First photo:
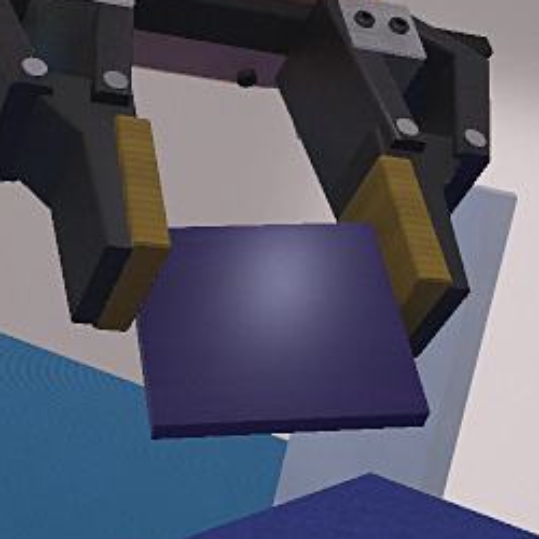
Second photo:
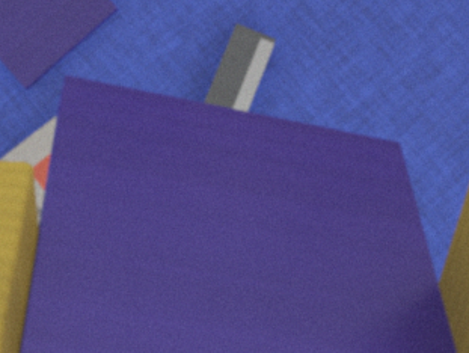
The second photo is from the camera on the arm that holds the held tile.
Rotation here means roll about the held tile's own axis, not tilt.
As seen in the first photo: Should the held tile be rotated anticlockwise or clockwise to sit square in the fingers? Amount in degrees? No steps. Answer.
clockwise, 13 degrees
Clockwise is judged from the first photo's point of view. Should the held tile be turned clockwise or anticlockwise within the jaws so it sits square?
clockwise
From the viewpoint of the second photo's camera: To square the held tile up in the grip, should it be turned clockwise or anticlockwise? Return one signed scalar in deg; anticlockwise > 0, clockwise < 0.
13
